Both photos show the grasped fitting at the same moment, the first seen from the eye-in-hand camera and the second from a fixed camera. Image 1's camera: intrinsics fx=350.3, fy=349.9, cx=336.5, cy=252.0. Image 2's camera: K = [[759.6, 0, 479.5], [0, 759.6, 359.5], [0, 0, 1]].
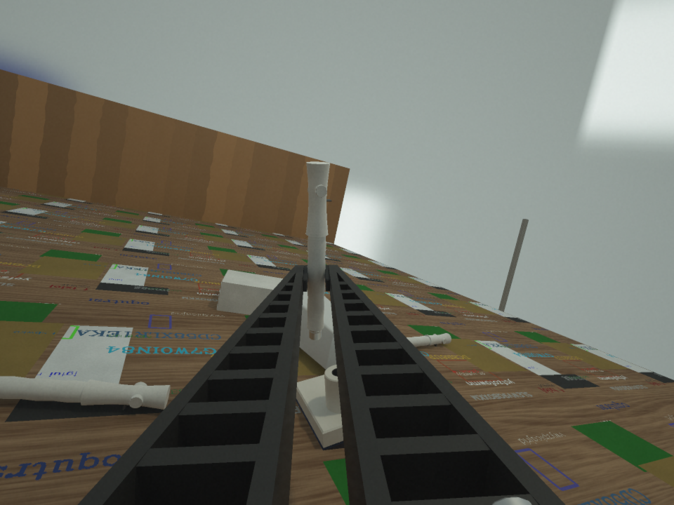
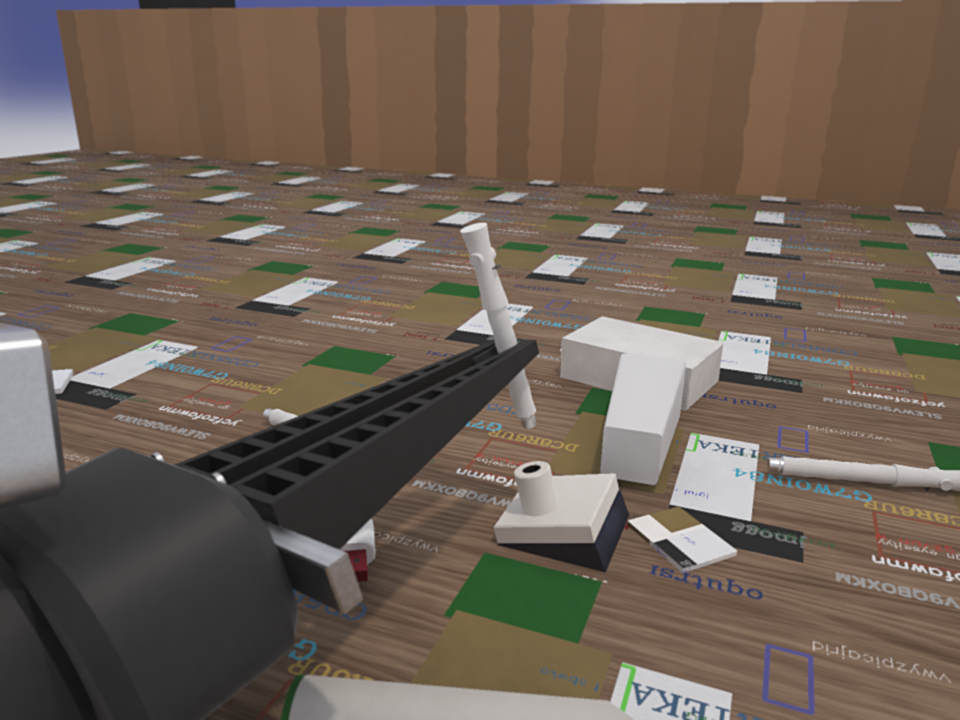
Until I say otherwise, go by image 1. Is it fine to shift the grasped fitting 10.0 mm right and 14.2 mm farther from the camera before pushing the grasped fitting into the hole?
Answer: No. That move goes the wrong way. Swing the grasped fitting's back end 4° left and 7° farther from the camera, pivoting on its tip. Move the grasped fitting 10.0 mm right and 14.2 mm closer to the camera. Then guide it straight in.
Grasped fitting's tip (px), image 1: (315, 336)
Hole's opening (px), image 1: (339, 372)
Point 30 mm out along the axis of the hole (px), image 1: (336, 306)
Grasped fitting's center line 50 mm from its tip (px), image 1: (317, 232)
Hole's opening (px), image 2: (531, 469)
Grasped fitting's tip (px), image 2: (529, 424)
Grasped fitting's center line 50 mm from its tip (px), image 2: (495, 303)
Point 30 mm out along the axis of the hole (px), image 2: (512, 391)
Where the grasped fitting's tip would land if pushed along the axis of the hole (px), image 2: (535, 449)
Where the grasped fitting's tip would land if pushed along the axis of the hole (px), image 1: (316, 356)
